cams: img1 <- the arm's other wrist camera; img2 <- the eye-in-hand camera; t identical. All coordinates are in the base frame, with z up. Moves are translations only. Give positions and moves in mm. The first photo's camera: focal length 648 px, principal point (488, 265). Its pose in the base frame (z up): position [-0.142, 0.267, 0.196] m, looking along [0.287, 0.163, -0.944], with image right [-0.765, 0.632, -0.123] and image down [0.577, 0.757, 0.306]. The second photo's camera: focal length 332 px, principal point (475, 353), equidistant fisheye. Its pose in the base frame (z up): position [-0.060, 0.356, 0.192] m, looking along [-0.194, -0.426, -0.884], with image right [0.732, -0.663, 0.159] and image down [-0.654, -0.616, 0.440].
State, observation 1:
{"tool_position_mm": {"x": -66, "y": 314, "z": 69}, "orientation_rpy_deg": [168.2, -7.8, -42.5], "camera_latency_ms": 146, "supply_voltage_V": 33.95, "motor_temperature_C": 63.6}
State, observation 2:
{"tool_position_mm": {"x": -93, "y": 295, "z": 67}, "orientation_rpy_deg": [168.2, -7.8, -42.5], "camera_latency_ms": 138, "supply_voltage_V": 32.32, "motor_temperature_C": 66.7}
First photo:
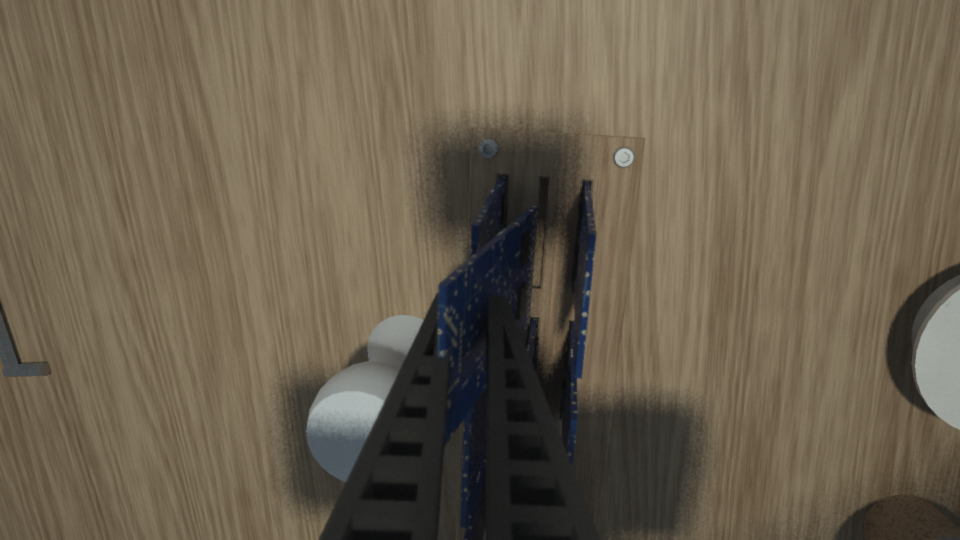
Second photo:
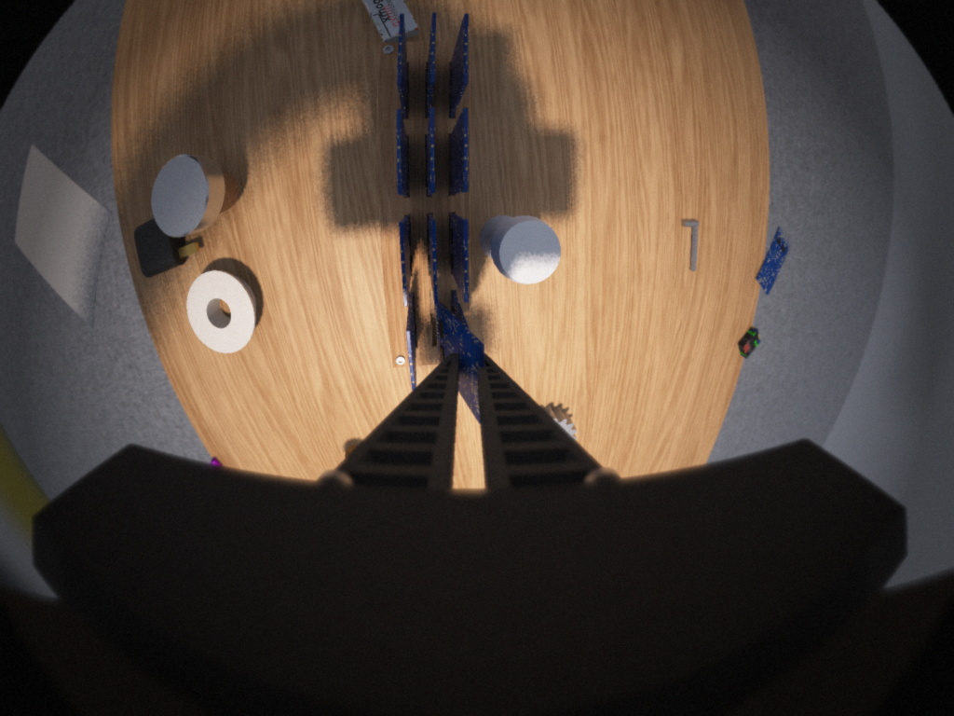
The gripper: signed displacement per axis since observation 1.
{"x": -27, "y": -19, "z": -2}
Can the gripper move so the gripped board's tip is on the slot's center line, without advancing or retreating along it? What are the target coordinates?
{"x": -96, "y": 294, "z": 67}
